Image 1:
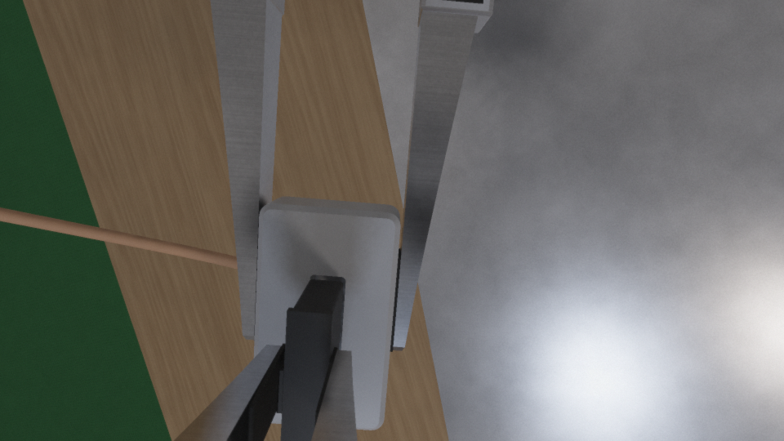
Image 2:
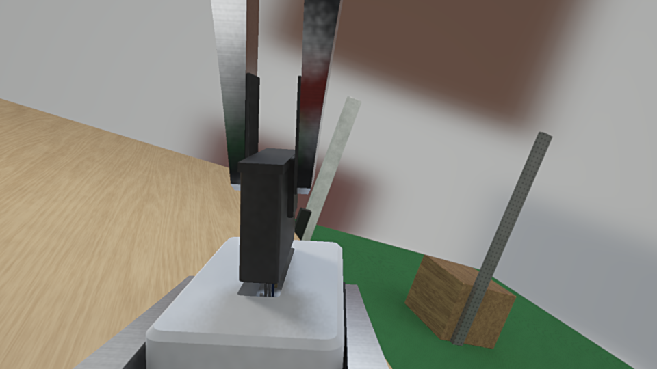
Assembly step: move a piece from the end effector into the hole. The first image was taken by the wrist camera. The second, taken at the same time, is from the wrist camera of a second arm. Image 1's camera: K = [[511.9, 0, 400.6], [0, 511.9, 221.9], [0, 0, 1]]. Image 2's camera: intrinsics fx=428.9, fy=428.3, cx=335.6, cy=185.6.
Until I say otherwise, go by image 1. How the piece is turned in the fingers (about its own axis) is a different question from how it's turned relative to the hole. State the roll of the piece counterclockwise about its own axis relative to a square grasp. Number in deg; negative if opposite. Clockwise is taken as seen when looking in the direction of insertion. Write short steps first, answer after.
Across its leading end, its midline runs from (305,341) to (339,344)
Square in the fingers, that would run from (305,341) to (339,344)
So it's rolled about 0°
Answer: 0
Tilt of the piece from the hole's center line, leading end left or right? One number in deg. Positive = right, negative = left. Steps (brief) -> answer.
Leading end at (322,343)
20 mm back along its center line: (309,380)
If it were straight, that would be at (309,380)
The difference has a component of 0.0 px right
At about 4.7 px/mm, that's 0.0 / 4.7 = 0.0 mm
Its rear end leans asin(0.0 / 20) = 0° that way
Answer: 0
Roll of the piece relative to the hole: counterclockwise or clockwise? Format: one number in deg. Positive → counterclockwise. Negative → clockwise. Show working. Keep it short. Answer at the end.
Across its leading end, its midline runs from (305,341) to (339,344)
Matched to the hole, that would run from (305,341) to (339,344)
So it's rolled about 0°
Answer: 0
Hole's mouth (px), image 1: (324,338)
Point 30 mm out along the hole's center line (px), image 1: (303,398)
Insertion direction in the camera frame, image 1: [-0.01, -0.17, 0.99]
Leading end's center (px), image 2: (270,257)
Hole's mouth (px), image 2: (270,267)
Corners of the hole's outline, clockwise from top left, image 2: (263,246), (295,247), (279,297), (236,295)
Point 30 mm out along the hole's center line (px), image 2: (273,147)
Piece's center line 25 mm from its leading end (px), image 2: (273,157)
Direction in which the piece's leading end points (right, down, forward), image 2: [-0.05, 0.98, 0.17]
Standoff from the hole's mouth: 2.8 mm
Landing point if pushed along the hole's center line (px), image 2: (270,267)
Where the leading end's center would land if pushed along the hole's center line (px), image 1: (324,338)
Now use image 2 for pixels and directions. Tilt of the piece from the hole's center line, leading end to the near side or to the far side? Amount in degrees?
0 deg
